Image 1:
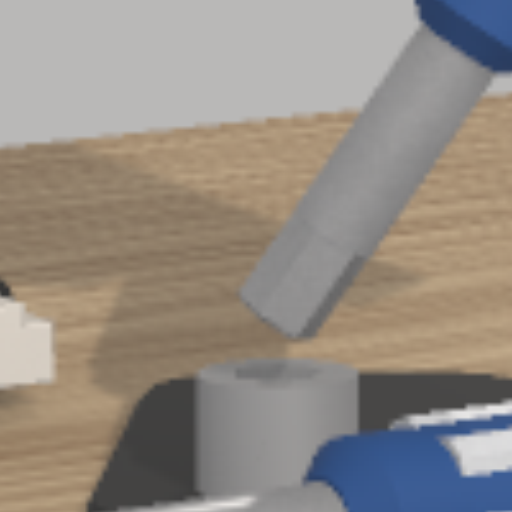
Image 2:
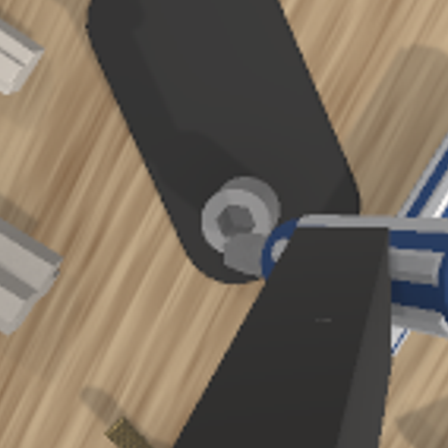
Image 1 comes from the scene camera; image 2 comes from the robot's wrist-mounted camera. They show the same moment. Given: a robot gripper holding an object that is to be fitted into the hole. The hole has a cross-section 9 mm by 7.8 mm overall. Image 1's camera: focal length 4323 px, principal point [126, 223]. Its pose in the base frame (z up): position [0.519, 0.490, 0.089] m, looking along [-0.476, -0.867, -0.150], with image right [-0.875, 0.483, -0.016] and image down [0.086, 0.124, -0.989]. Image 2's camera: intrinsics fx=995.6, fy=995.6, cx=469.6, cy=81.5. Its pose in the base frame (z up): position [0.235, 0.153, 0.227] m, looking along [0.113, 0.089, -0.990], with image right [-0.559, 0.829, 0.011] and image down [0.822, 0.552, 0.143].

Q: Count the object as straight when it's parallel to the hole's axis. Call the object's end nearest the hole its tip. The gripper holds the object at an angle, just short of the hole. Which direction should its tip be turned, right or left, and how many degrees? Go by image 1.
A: Right, 35 degrees
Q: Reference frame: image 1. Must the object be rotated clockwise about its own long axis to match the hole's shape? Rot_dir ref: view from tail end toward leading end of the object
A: no
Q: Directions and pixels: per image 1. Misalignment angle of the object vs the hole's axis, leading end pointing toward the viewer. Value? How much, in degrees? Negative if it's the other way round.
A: -2
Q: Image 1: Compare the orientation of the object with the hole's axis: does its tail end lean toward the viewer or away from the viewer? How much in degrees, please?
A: 2° toward
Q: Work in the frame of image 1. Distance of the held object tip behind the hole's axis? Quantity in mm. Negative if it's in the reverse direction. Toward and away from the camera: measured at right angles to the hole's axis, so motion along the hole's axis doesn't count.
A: -5.2
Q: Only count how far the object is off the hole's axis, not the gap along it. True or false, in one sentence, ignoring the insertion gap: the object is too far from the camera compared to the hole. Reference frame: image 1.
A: False, it is not too far from the camera.
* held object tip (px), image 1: [272, 320]
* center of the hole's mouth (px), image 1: [277, 372]
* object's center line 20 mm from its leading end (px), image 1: [393, 143]
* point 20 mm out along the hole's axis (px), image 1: [275, 161]
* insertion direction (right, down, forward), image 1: [0.02, 0.99, 0.15]
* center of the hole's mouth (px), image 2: [235, 222]
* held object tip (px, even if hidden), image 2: [239, 252]
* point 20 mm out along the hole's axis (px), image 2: [213, 250]
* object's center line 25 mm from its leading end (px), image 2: [282, 257]
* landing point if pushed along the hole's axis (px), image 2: [244, 243]
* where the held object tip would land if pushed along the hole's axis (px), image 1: [272, 383]
